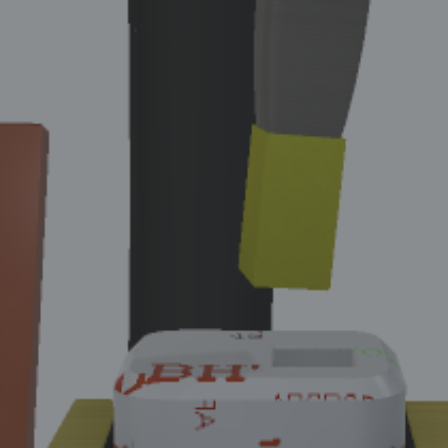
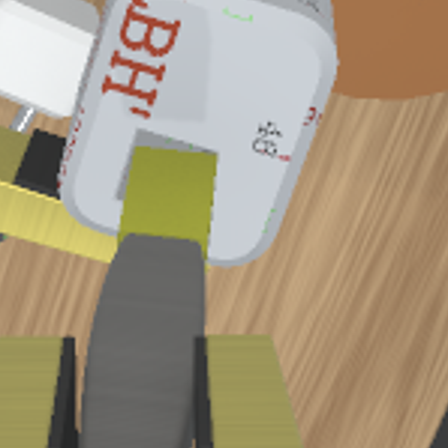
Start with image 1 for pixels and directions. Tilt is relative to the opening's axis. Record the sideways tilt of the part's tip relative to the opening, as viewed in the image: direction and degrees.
Left, 6°
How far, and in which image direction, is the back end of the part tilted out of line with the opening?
6° to the right
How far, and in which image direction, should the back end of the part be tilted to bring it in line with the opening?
6° to the left
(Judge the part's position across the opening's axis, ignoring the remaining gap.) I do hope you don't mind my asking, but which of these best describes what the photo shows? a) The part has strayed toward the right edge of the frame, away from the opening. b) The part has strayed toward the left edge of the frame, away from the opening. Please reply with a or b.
b
